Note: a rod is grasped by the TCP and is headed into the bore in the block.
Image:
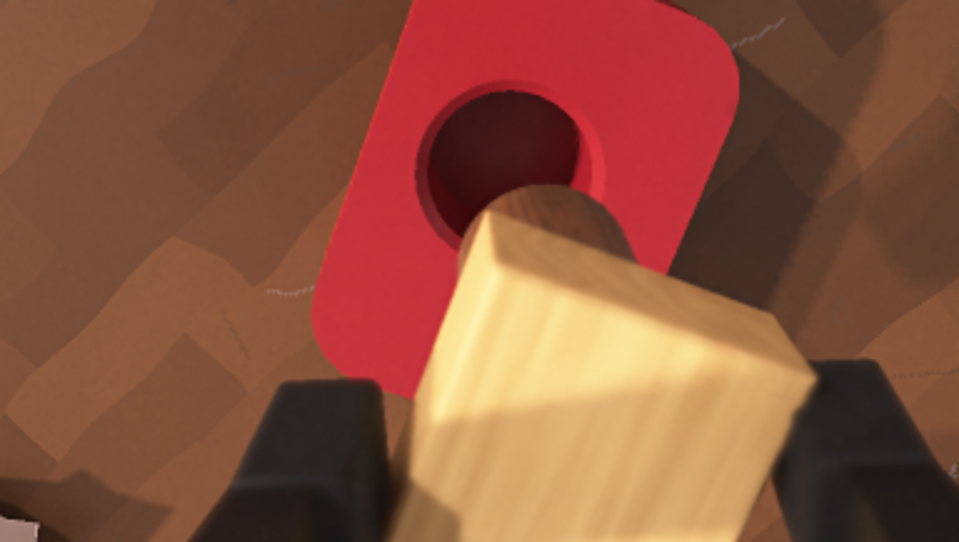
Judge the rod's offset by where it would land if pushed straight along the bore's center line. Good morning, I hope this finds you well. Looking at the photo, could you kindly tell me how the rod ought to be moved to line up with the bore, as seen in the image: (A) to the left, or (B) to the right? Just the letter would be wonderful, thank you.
A
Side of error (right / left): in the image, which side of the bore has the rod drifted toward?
Right
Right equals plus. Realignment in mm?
-1.7 mm
